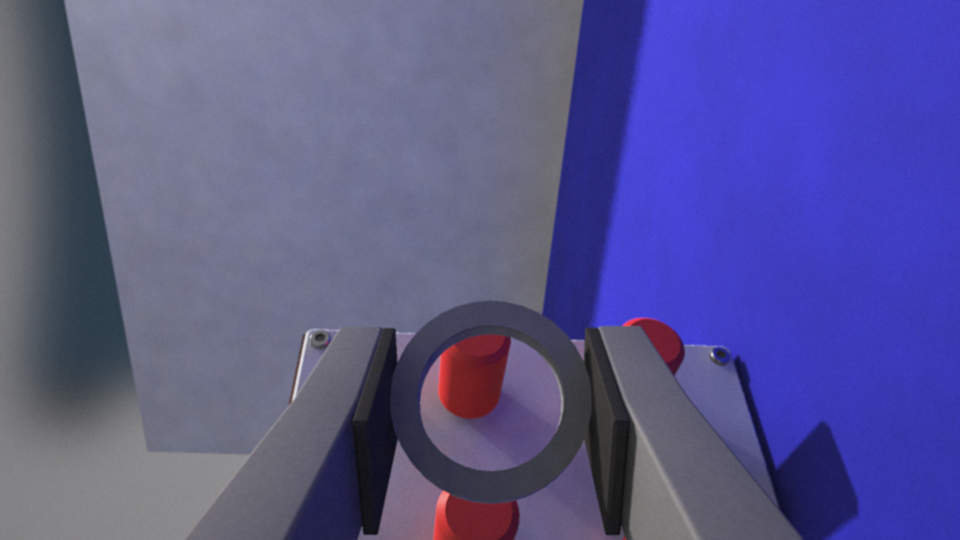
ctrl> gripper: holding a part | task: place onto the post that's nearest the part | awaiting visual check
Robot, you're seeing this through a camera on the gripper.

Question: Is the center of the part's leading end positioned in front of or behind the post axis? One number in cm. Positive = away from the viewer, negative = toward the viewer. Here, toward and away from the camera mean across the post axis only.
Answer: -0.04
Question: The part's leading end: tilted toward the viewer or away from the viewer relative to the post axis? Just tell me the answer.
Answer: away
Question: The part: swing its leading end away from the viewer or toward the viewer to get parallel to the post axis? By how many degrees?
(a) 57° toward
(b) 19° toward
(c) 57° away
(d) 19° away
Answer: b
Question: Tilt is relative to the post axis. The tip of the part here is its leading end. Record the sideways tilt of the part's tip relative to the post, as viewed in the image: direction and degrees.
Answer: Right, 2°
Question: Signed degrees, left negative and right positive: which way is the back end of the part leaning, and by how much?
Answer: -2°
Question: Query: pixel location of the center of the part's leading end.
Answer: (490, 401)
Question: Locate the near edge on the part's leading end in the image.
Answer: (471, 501)
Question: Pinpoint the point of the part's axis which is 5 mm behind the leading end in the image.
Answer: (490, 395)
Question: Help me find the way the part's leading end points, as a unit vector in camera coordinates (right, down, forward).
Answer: [0.02, 0.41, 0.91]
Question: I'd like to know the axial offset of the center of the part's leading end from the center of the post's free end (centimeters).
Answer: 4.85 cm
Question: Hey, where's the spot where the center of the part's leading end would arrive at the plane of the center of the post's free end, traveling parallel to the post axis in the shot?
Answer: (470, 510)
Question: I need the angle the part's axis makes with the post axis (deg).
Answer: 19°
